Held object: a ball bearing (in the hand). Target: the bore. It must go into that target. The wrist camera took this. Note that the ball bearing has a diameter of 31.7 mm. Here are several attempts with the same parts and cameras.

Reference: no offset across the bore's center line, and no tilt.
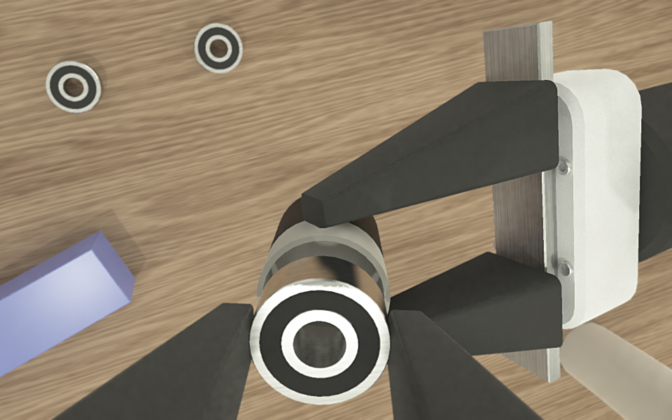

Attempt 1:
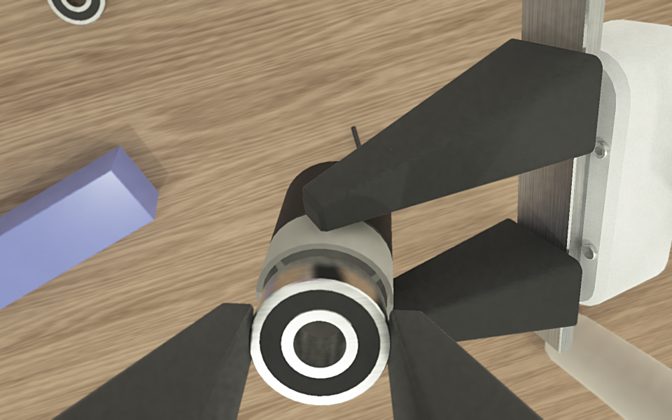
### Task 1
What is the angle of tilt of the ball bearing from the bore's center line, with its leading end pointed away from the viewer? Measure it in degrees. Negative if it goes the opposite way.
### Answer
+14
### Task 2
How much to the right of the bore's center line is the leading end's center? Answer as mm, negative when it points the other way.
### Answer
0.0
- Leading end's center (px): (321, 315)
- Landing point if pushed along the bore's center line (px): (324, 300)

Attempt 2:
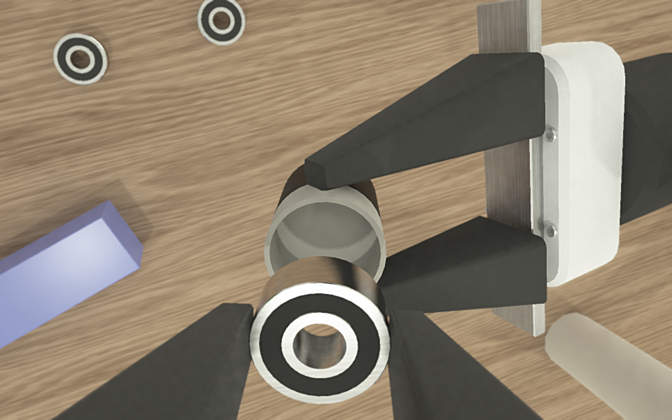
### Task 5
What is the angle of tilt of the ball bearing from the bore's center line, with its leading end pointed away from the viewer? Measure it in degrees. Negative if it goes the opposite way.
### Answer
0
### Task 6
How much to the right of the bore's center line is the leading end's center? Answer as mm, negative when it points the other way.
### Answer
+0.4
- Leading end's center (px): (321, 314)
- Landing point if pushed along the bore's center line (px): (325, 269)

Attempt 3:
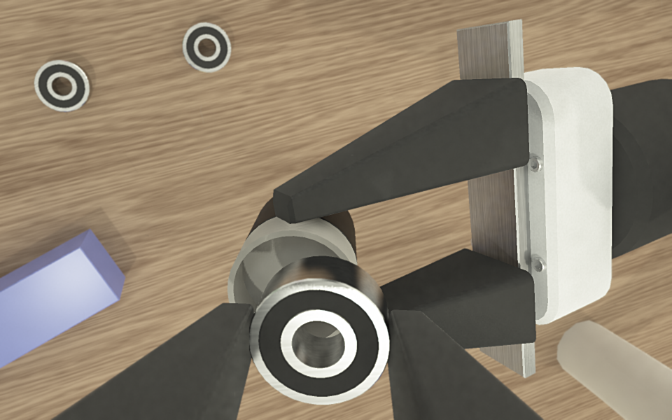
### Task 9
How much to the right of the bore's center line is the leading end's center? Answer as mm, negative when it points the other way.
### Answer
+8.5
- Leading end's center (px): (323, 315)
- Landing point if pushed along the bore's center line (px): (325, 294)

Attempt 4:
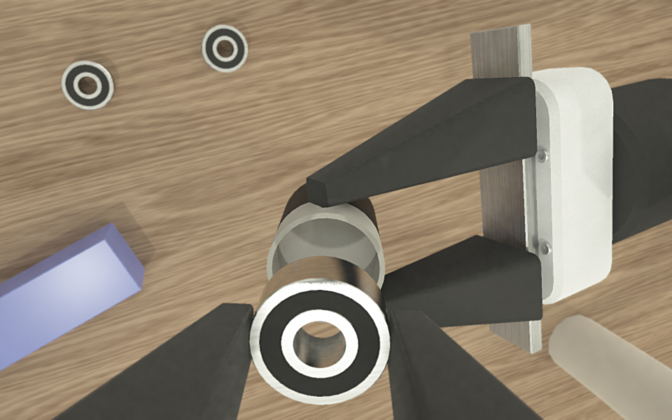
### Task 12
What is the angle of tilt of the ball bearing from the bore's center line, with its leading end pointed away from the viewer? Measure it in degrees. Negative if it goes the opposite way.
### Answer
0
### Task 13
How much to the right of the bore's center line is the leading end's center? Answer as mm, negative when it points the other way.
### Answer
0.0
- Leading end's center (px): (322, 315)
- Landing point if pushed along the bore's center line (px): (325, 270)

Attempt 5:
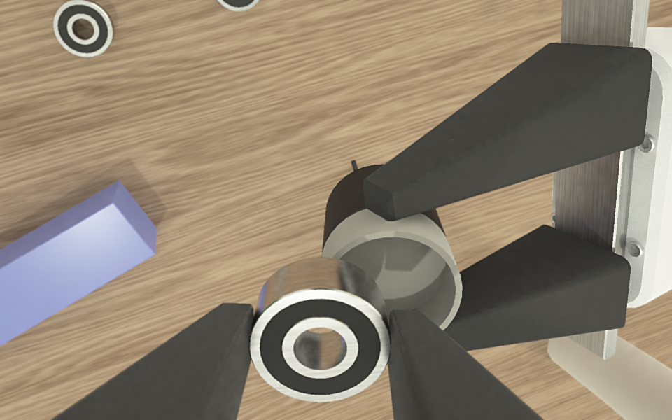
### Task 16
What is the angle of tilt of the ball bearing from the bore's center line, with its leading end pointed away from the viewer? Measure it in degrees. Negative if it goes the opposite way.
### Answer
0
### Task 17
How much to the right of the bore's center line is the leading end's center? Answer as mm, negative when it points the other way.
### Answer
-17.1
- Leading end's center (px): (320, 313)
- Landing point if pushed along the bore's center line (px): (321, 305)

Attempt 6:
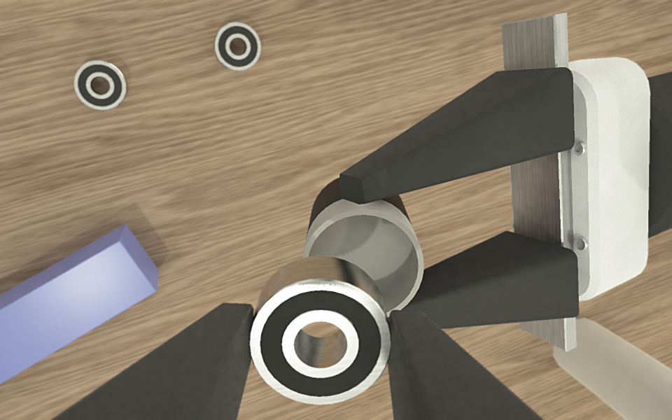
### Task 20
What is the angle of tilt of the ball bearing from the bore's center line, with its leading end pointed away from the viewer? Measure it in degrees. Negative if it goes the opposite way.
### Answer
0
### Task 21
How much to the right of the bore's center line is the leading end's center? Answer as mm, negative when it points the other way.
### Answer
-11.2
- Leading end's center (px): (320, 315)
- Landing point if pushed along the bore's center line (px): (324, 274)

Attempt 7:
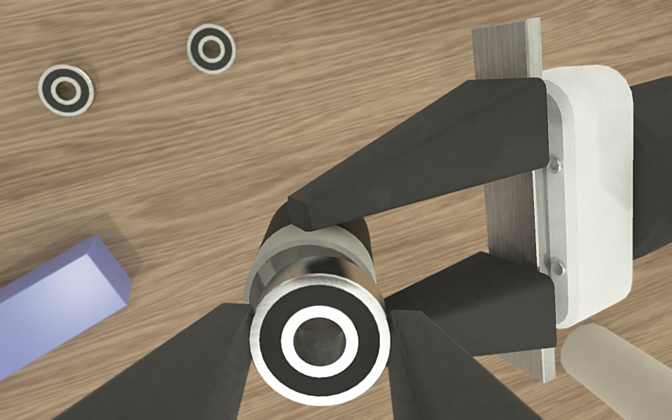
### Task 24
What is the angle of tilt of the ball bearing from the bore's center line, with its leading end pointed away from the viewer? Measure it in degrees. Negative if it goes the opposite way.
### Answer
+5
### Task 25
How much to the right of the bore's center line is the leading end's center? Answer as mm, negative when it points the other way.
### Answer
+3.3
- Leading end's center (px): (322, 317)
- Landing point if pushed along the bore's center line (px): (323, 303)
